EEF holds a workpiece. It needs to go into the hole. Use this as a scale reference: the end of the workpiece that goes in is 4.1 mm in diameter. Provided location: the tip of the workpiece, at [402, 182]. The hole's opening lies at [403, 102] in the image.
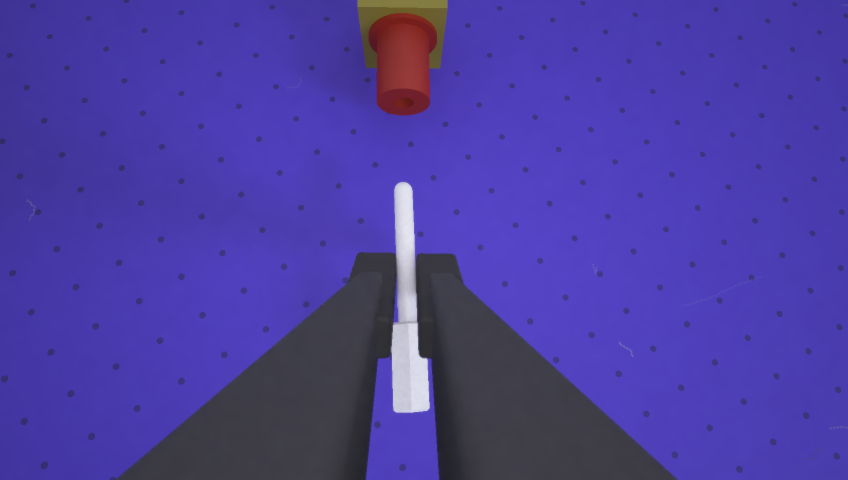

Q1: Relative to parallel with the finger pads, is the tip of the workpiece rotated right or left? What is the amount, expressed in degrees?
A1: Left, 3°

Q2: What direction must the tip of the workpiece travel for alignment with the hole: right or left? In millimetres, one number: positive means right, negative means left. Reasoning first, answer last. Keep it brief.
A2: Tip at [402, 182], hole at [403, 102]
Gap along the axis ≈ 19.7 mm
Pushed straight in, it lands at [402, 101]
Its miss has a component of 1.2 px left
Scale that way ≈ 4.33 px/mm
Offset = 1.2 / 4.33 = 0.3 mm
Answer: 0.3

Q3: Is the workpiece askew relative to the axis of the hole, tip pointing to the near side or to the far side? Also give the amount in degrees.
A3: Far side, 3°

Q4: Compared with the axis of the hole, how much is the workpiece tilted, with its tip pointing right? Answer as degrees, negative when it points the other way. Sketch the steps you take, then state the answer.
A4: Tip at [402, 182]
30 mm back along its center line: [408, 318]
If it were straight, that would be at [403, 319]
The difference has a component of 4.0 px right
At about 4.84 px/mm, that's 4.0 / 4.84 = 0.8 mm
Its back end leans asin(0.8 / 30) = 2° that way, so its tip points left
Answer: -2
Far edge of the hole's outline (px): [403, 107]
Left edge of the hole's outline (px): [393, 102]
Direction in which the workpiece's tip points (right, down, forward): [-0.05, -0.96, 0.26]
